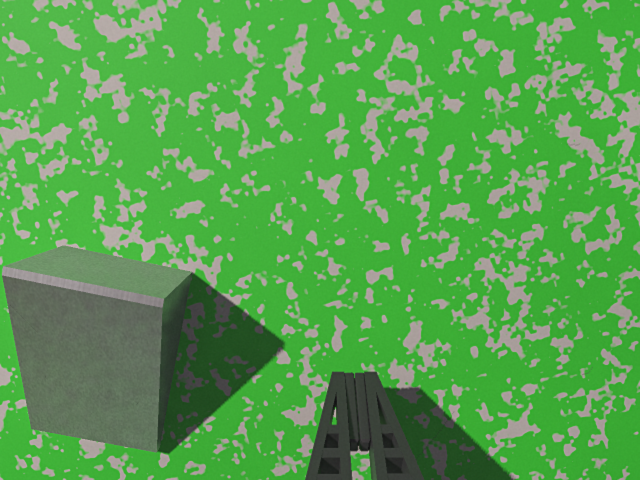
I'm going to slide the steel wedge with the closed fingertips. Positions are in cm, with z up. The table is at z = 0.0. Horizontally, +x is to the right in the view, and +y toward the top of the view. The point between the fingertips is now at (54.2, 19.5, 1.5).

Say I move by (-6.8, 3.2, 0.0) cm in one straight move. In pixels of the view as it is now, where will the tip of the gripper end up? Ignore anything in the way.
(67, 250)

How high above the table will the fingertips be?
1.5 cm

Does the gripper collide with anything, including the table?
Yes
